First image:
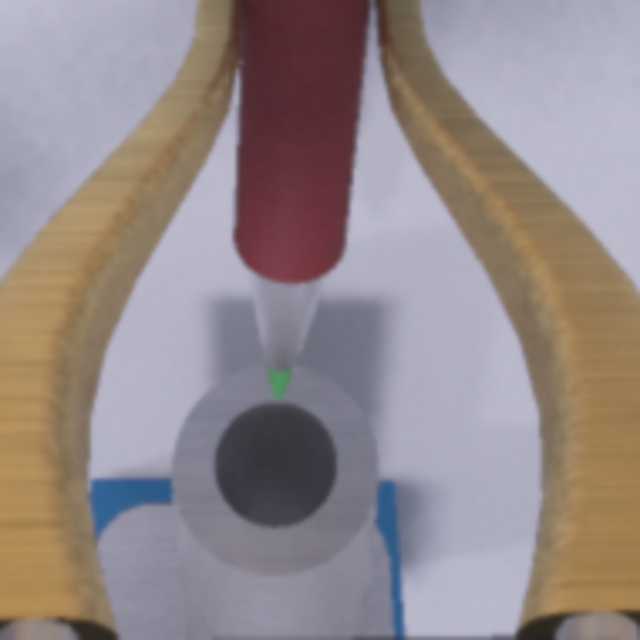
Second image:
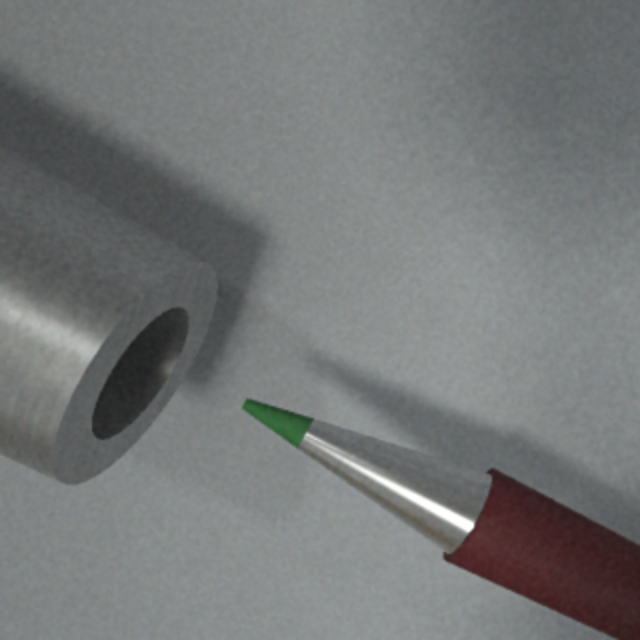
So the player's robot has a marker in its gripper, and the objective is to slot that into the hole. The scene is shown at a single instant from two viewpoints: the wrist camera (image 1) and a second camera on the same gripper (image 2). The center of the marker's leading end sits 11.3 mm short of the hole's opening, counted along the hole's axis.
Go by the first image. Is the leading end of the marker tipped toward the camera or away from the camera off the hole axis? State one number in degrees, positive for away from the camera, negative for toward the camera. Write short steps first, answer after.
If it were straight, the marker would be seen about 30° from end-on
It's seen about 36° from end-on
Its back end leans 36 - 30 = 6° away from the camera, so its leading end points toward the camera
Answer: -6

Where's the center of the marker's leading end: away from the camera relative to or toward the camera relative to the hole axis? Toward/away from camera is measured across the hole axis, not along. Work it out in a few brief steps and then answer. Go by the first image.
The first image: leading end at x=278, y=394, hole at x=275, y=462
The second image: leading end at x=244, y=403, hole at x=143, y=373
Let g be the gap along the axis, d the offset away from the first image's camera, and s the offset to the right in the first image
s ≈ 0.3 mm
In the first image it looks 9.6 mm out along the axis: 0.46 g + 0.89 d = 9.6
In the second image it looks 12.0 mm out along the axis: 0.96 g + 0.22 d + 0.17 s = 12.0
Solving: g = 11.3 mm, d = 4.9 mm
Answer: Away

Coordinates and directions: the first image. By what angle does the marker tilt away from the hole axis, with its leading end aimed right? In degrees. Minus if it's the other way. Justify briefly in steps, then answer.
Leading end at x=278, y=394
50 mm back along its center line: x=295, y=163
If it were straight, that would be at x=280, y=191
The difference has a component of 14.7 px right
At about 7.12 px/mm, that's 14.7 / 7.12 = 2.1 mm
Its back end leans asin(2.1 / 50) = 2° that way, so its leading end points left
Answer: -2
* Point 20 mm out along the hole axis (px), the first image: x=276, y=393
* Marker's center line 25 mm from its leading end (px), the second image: x=408, y=484
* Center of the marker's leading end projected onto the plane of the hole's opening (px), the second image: x=163, y=360
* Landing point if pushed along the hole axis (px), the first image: x=277, y=432

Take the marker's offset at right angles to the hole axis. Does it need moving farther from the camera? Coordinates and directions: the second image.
No.

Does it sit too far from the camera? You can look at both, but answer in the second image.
Yes.
